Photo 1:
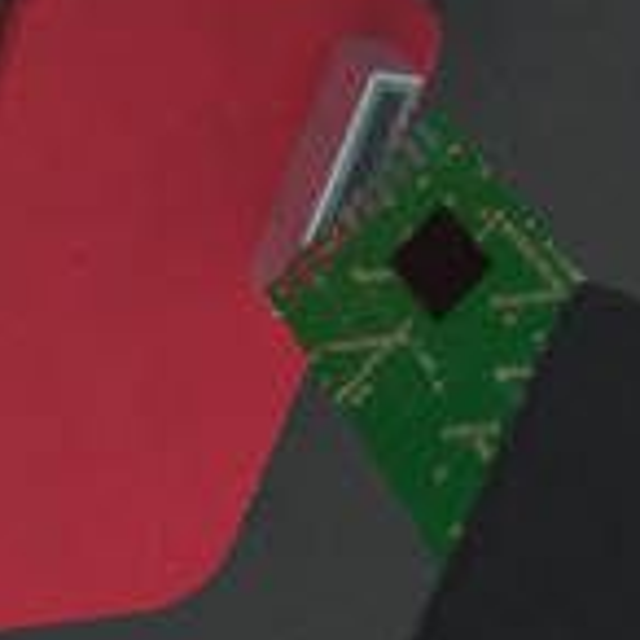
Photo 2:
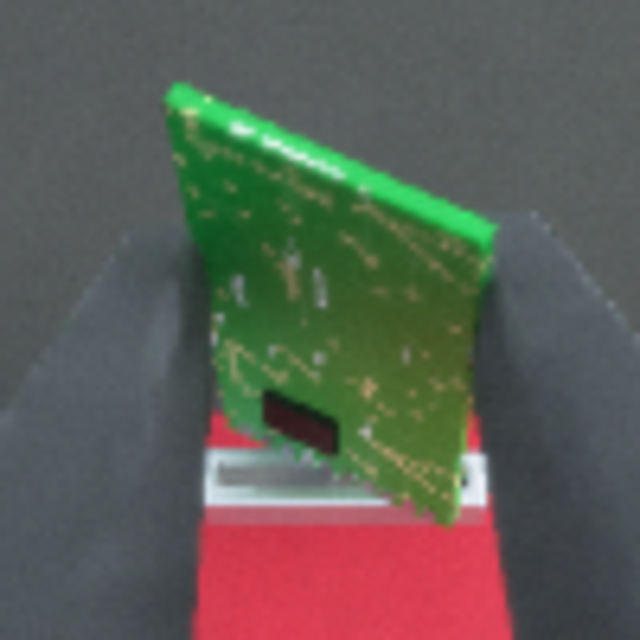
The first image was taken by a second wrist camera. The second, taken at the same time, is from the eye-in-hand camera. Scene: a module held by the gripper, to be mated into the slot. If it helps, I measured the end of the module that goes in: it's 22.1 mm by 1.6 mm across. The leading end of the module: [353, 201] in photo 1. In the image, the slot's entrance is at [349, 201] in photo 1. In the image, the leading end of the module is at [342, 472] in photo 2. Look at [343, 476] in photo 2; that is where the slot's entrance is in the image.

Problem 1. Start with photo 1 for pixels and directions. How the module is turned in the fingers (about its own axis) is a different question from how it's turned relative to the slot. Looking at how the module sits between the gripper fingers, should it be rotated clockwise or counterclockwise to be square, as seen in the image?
Counterclockwise
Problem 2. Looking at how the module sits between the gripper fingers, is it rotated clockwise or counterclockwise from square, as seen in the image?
Clockwise
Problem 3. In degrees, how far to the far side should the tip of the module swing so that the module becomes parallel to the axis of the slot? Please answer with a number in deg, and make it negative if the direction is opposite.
0
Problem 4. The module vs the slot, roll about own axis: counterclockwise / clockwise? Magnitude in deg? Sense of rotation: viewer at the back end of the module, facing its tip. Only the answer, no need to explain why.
clockwise, 25°
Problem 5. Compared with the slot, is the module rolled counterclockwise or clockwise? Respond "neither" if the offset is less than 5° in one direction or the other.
clockwise
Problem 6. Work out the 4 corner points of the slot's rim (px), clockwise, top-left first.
[383, 90], [406, 92], [317, 305], [294, 305]
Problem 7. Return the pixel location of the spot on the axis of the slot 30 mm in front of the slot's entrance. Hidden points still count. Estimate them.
[510, 414]
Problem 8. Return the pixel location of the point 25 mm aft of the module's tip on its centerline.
[484, 374]
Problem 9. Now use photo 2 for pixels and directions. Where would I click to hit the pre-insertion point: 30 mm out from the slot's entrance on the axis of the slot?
[338, 369]
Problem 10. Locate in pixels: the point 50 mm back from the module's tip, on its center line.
[333, 272]
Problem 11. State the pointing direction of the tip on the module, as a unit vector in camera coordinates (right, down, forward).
[-0.06, 0.37, 0.93]
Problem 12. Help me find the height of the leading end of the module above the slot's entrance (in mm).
0.2 mm
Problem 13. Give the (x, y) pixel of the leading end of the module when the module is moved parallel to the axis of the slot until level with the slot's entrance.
[342, 472]
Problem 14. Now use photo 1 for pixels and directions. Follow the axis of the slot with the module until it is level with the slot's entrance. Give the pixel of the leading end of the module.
[352, 200]
